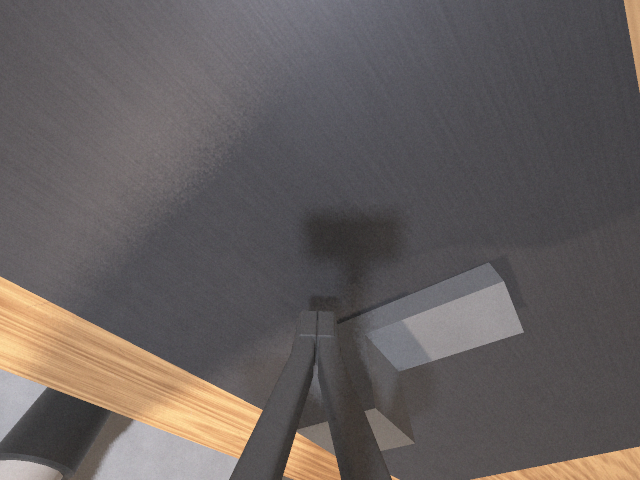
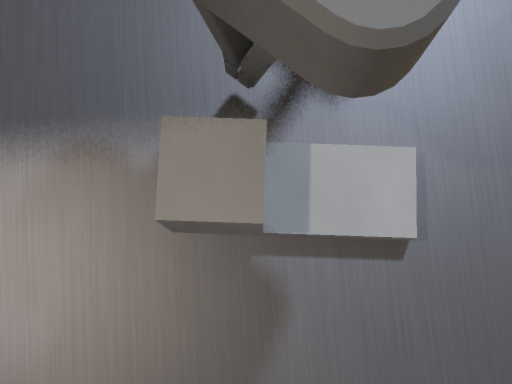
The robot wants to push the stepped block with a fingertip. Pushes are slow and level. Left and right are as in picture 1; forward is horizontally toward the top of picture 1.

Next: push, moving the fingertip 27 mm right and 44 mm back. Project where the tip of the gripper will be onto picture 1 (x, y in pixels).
(361, 373)

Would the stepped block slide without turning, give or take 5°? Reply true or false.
false

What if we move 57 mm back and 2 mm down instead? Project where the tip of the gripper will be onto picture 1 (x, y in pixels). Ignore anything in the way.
(317, 380)

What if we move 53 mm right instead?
(418, 328)

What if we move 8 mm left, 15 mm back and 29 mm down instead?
(305, 303)

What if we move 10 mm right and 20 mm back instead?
(335, 349)
